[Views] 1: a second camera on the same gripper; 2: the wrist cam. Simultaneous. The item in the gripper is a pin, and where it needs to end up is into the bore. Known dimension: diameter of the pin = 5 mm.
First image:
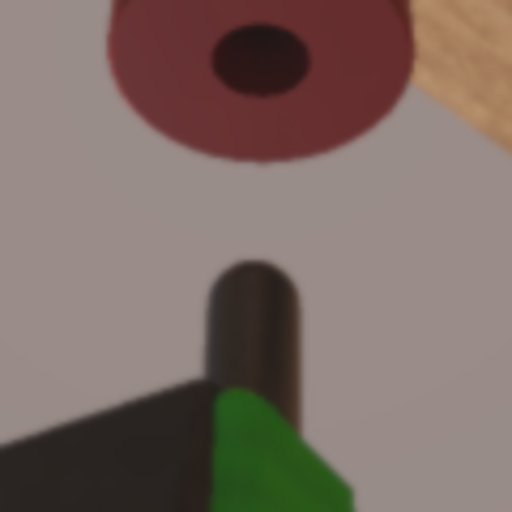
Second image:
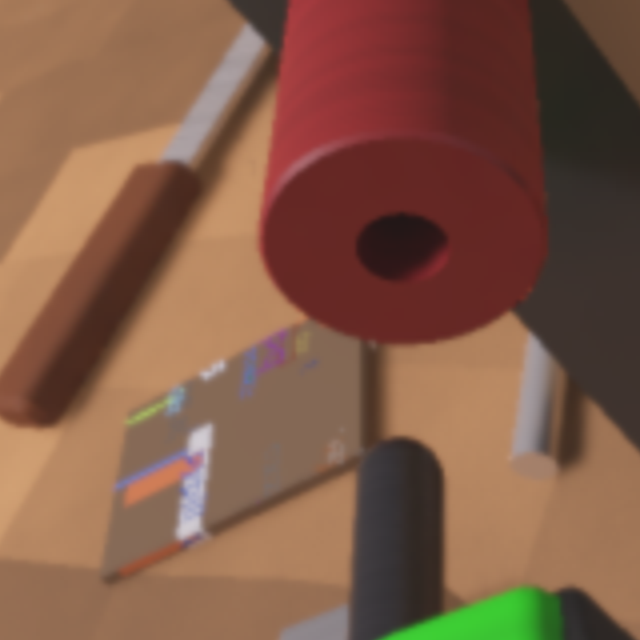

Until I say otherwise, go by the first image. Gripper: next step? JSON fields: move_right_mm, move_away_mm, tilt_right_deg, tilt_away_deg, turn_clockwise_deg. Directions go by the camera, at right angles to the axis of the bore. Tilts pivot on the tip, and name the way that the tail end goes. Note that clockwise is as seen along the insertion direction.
{"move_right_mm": 0.0, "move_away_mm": 0.2, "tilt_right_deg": 0, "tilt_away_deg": 0, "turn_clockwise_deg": 0}
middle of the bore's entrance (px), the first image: (260, 61)
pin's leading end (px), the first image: (254, 271)
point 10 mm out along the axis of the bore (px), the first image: (257, 180)
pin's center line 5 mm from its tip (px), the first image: (252, 347)
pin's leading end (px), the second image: (401, 447)
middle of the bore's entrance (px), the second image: (402, 248)
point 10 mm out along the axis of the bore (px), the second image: (399, 360)
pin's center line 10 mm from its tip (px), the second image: (397, 598)
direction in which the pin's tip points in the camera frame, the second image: [0.02, -0.67, 0.74]
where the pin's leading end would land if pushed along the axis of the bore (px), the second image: (406, 248)
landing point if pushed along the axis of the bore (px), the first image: (260, 58)
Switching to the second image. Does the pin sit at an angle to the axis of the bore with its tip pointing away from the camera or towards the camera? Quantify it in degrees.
0°
